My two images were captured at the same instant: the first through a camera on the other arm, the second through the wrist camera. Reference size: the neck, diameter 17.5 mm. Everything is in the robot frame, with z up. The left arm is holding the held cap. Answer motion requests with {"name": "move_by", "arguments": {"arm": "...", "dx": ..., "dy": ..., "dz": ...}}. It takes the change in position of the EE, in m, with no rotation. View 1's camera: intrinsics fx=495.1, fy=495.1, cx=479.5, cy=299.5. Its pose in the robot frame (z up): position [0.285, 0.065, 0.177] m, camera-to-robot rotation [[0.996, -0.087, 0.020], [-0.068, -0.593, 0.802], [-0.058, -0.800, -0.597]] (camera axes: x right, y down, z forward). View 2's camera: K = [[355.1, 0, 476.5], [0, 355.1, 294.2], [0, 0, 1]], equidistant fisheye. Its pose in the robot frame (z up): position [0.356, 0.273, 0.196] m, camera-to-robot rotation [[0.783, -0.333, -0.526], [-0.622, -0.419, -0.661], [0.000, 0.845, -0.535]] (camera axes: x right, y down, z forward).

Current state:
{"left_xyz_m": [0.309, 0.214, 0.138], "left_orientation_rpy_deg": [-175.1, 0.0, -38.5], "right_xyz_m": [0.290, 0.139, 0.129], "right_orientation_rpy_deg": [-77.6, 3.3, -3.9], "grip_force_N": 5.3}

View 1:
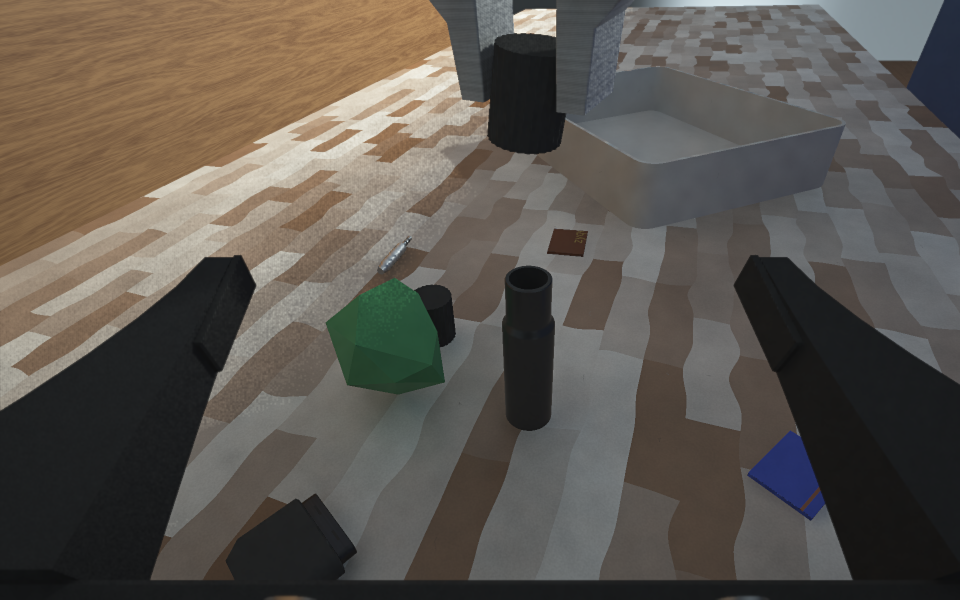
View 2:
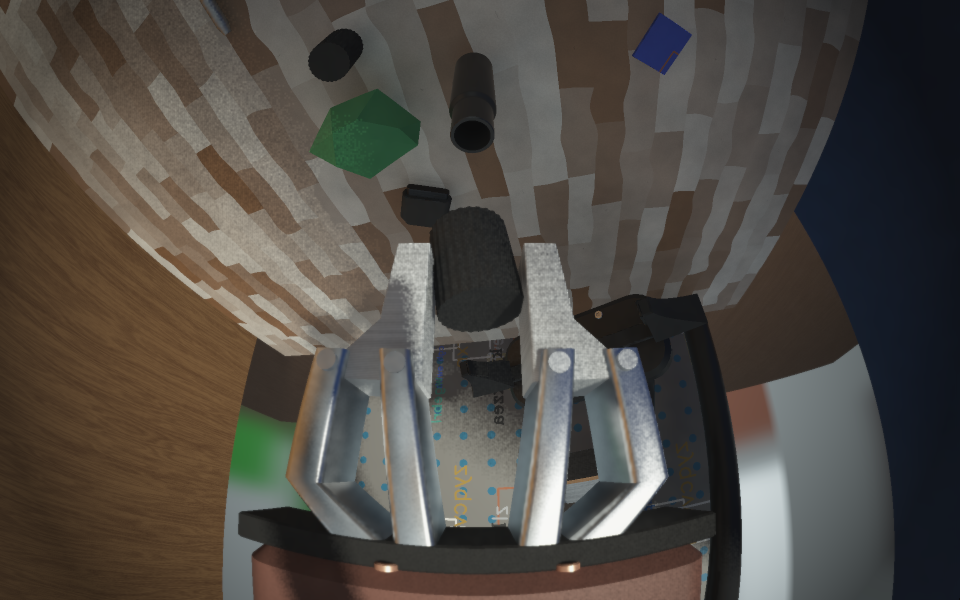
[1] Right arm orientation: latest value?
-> [-77.6, 3.3, -3.9]
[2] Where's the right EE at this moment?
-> [0.290, 0.139, 0.129]
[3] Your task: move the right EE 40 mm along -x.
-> {"name": "move_by", "arguments": {"arm": "right", "dx": -0.040, "dy": 0.000, "dz": 0.000}}
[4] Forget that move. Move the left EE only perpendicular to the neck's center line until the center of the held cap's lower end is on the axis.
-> {"name": "move_by", "arguments": {"arm": "left", "dx": 0.001, "dy": 0.000, "dz": 0.000}}
